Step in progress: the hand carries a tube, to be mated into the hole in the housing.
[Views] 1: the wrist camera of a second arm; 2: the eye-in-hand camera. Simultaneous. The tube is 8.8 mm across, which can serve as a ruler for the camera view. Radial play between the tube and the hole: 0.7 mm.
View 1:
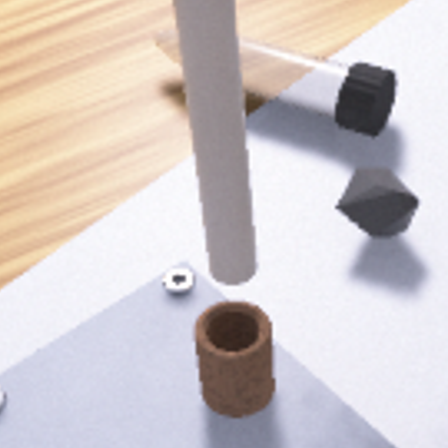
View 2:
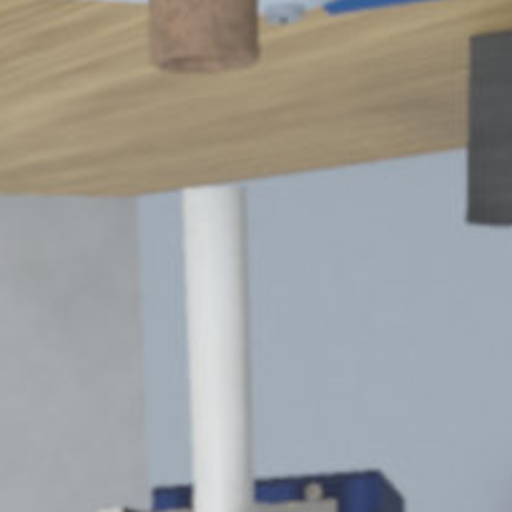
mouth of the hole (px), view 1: (232, 327)
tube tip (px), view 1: (233, 266)
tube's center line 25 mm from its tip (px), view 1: (222, 167)
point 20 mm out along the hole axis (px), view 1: (226, 254)
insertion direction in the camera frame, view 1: [0.07, 0.63, 0.77]
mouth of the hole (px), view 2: (205, 63)
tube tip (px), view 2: (214, 187)
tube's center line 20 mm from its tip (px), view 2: (219, 334)
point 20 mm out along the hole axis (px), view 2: (209, 216)
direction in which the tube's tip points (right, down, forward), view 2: [-0.04, -0.96, -0.27]
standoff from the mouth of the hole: 16.3 mm
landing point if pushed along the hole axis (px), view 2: (211, 62)
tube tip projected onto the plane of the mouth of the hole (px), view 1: (238, 326)
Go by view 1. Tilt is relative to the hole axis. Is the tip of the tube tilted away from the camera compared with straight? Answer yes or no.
yes
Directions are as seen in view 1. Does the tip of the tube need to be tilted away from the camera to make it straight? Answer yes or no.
no
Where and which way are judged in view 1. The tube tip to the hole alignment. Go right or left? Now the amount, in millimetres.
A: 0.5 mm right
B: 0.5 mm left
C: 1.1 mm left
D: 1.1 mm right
C
